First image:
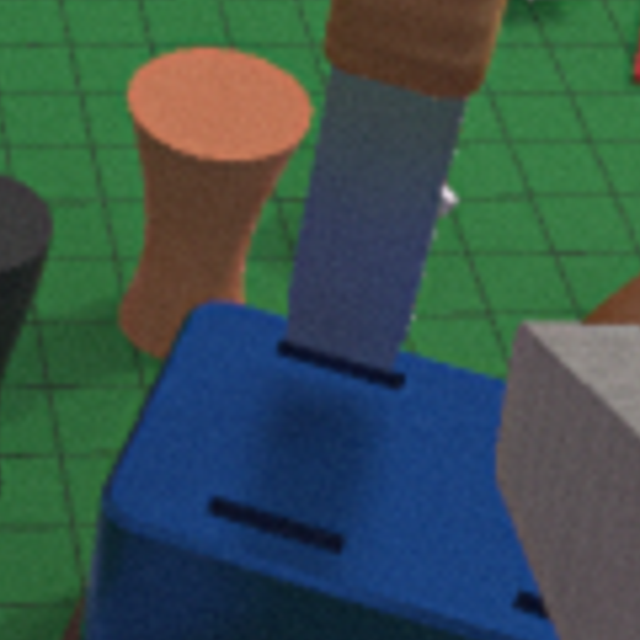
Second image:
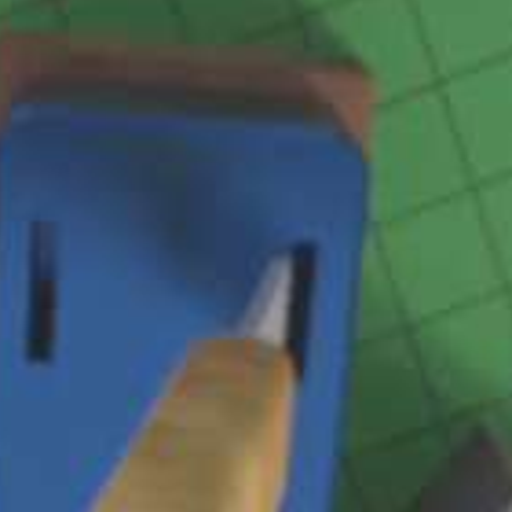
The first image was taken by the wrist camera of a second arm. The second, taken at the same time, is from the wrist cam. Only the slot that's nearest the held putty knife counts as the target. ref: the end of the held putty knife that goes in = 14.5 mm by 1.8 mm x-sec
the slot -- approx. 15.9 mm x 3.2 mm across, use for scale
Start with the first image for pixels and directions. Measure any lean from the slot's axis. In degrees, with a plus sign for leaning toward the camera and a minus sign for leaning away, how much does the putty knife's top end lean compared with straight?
+9°
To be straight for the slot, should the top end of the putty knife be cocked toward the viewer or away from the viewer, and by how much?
Away from the viewer, 9°
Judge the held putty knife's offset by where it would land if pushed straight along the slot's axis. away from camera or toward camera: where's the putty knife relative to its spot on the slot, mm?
toward camera, 2.2 mm
